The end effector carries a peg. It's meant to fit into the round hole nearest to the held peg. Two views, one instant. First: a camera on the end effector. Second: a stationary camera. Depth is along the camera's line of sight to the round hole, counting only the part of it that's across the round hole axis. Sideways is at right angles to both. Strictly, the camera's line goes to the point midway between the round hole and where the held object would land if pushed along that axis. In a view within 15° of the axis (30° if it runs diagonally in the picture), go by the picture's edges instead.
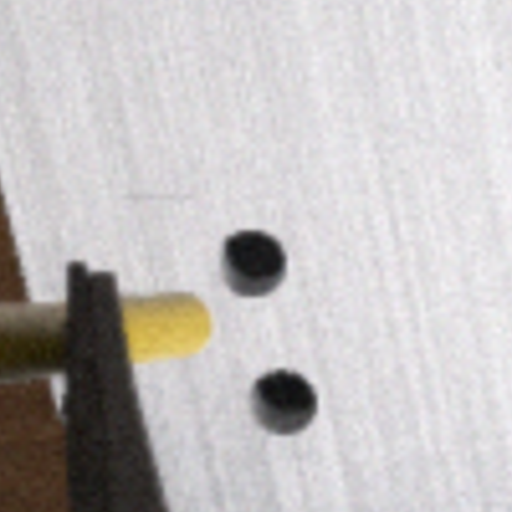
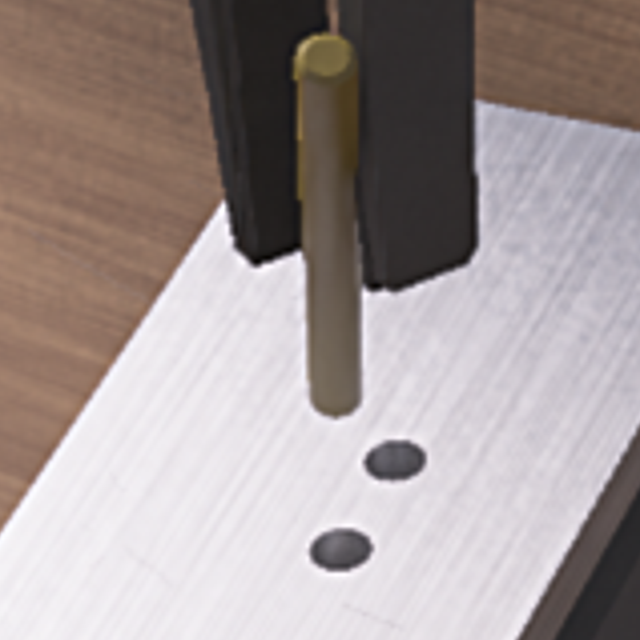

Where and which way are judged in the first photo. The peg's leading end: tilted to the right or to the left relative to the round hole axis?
Right

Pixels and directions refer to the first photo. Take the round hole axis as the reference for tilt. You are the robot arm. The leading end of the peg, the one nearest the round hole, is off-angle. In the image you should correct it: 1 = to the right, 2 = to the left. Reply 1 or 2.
2

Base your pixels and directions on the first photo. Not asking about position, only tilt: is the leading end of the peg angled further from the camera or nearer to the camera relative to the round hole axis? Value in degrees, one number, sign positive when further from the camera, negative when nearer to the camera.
+5

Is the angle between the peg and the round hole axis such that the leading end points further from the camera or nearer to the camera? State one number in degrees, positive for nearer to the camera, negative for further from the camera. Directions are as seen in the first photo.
-5
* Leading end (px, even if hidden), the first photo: (185, 323)
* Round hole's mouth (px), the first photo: (251, 263)
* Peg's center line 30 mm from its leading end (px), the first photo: (22, 342)
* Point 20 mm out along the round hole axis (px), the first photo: (228, 318)
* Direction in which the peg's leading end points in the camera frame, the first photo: [0.51, -0.06, 0.86]
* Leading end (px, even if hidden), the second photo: (335, 398)
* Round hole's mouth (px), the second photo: (340, 549)
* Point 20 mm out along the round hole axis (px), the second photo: (316, 410)
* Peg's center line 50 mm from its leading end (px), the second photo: (329, 154)
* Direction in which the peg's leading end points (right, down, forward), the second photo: [0.12, 0.62, 0.78]
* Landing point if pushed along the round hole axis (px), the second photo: (363, 563)
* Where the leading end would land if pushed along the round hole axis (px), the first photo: (217, 259)
